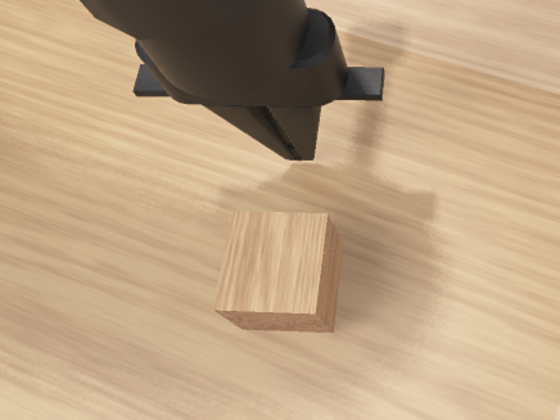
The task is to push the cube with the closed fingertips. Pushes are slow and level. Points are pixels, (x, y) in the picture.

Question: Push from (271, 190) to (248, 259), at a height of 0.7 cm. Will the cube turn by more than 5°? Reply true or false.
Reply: true
